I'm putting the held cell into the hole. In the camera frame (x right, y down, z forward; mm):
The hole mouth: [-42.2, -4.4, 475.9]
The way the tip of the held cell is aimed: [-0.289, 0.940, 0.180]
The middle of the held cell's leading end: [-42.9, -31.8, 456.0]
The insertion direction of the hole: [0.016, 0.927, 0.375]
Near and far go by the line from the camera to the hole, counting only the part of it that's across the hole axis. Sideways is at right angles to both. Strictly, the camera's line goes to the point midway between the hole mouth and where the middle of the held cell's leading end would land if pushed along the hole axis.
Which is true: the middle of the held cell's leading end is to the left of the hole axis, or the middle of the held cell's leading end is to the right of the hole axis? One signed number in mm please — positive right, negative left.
-1.0
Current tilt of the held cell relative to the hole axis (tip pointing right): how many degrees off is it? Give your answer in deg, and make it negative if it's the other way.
-19
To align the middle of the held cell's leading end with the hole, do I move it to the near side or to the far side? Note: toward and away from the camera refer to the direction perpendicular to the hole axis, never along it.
Far side
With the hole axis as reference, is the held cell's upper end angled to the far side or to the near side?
Far side
